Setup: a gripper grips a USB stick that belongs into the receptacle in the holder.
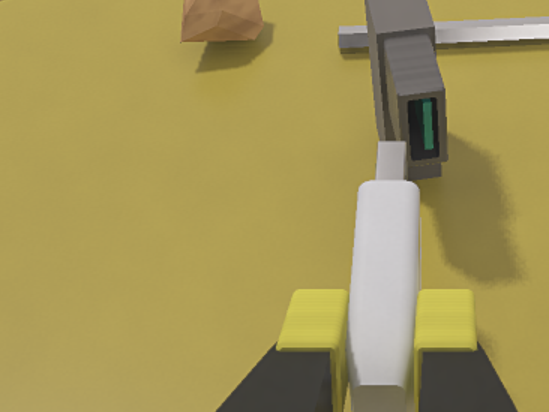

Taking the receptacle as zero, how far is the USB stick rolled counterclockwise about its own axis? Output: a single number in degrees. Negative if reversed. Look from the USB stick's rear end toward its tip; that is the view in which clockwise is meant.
-2
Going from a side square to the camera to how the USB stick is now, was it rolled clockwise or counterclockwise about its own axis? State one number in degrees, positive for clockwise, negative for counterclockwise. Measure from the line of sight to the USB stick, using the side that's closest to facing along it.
-4
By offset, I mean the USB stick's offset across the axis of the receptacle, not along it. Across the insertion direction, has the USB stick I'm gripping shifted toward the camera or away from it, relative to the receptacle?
It has shifted toward the camera.
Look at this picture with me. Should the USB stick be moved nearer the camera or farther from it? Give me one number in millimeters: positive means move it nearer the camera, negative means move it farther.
-3 mm
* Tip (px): x=393, y=170
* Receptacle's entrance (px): x=423, y=129
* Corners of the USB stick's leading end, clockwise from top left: x=377, y=140, x=406, y=140, x=408, y=199, x=380, y=199
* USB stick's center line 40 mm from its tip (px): x=383, y=357
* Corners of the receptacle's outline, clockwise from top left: x=406, y=100, x=436, y=96, x=439, y=157, x=411, y=161
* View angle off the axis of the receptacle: 37°
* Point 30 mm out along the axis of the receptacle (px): x=455, y=247
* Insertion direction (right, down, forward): [-0.18, -0.72, 0.67]
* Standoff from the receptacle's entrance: 12 mm
